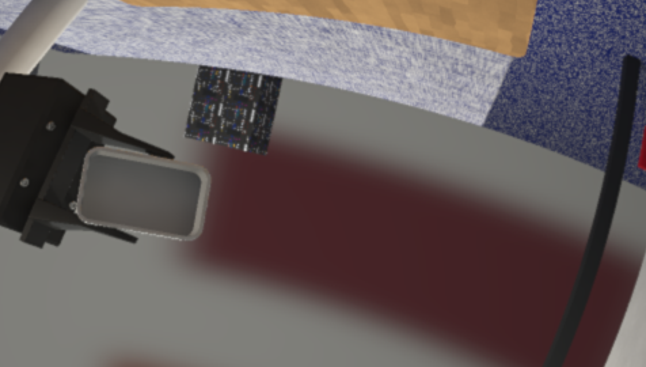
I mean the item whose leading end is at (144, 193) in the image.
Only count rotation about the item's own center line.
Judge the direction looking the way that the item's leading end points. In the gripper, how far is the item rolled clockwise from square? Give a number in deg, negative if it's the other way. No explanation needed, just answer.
14
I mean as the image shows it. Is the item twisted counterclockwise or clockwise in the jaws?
Counterclockwise
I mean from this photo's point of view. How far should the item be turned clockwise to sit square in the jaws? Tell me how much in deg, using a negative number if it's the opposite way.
14
